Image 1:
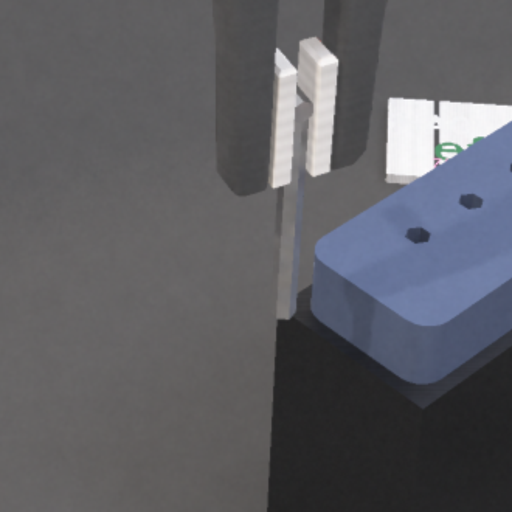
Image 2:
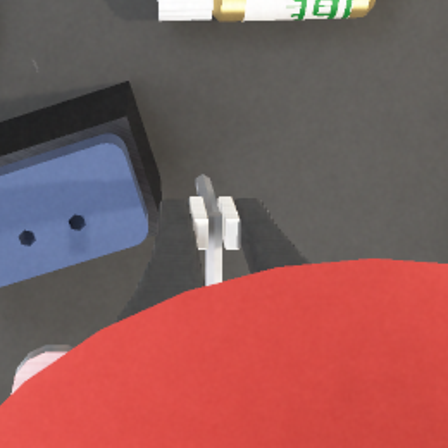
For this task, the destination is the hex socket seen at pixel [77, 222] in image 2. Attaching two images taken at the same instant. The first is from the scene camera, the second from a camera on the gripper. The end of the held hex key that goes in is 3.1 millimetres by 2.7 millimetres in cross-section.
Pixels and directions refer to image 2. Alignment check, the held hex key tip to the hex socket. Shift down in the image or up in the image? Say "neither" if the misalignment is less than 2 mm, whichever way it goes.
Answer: down
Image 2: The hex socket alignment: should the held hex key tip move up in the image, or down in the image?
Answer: down
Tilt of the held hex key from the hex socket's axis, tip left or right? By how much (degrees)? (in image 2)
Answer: left, 0.2 degrees
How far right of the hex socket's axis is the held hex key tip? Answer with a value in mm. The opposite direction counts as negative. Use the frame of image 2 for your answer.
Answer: +24.5
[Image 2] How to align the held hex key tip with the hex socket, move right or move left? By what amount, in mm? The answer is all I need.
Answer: left, 24.5 mm
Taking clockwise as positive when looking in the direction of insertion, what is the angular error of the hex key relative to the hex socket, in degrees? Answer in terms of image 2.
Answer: 17.3°
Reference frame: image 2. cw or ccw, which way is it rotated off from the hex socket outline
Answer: cw
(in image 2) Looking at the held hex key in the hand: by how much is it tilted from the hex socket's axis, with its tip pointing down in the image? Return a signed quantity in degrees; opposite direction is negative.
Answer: +1.2
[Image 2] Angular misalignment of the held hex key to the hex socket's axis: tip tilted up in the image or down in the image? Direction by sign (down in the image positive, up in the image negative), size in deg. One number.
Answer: +1.2
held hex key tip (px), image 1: (282, 312)
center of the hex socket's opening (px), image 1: (418, 235)
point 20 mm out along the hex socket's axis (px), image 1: (431, 111)
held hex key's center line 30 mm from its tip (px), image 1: (295, 117)
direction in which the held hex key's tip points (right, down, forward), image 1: [-0.01, 0.79, 0.62]
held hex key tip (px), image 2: (202, 181)
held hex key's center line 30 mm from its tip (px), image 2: (213, 220)
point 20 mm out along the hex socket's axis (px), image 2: (70, 252)
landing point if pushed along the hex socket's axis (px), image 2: (201, 178)
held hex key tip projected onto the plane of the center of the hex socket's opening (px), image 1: (281, 330)
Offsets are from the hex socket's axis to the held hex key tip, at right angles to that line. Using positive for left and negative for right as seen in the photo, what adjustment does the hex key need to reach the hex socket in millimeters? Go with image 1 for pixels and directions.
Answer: -16.1 mm
